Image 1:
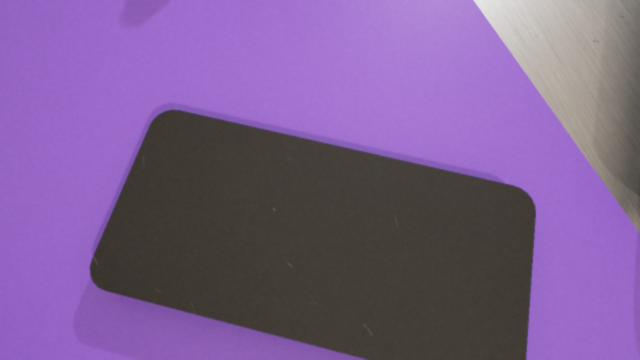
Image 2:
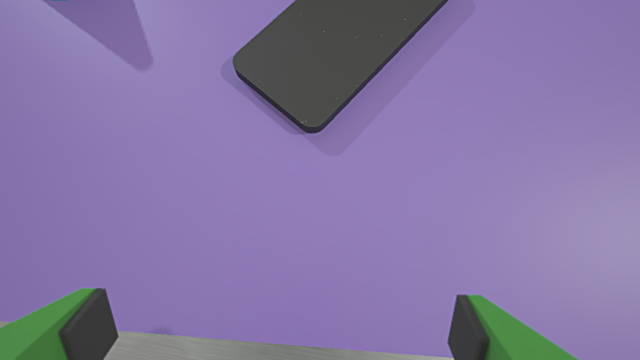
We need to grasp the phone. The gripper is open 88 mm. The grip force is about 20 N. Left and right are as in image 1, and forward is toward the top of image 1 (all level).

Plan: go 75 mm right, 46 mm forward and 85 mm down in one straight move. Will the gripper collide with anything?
No
